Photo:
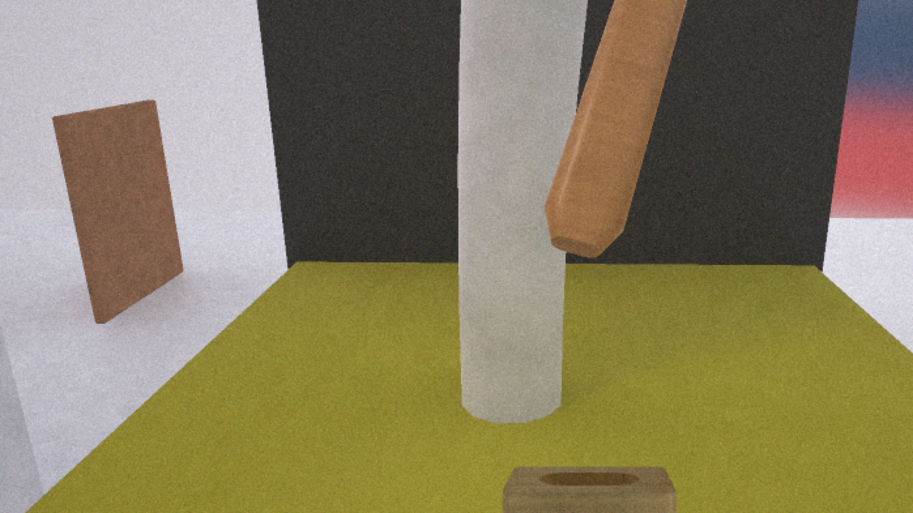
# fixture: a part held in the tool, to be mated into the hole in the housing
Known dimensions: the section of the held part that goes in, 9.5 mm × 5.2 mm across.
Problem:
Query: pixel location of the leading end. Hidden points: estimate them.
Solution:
[575, 247]
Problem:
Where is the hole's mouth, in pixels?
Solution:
[589, 478]
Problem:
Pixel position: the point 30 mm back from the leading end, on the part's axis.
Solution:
[633, 56]
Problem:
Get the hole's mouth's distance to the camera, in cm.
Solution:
8.8 cm
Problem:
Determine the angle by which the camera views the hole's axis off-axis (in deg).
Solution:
78.3°
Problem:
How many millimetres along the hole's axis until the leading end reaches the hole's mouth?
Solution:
26.4 mm
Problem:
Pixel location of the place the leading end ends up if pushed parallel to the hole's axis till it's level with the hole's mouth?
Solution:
[574, 482]
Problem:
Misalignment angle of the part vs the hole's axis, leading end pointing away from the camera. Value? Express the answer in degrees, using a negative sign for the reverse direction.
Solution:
-25.3
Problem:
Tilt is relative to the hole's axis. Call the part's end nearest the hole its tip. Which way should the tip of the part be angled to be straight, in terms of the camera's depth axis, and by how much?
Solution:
Away from the camera, 25.3°
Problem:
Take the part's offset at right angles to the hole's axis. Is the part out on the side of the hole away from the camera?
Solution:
No
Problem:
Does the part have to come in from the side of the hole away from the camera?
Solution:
No
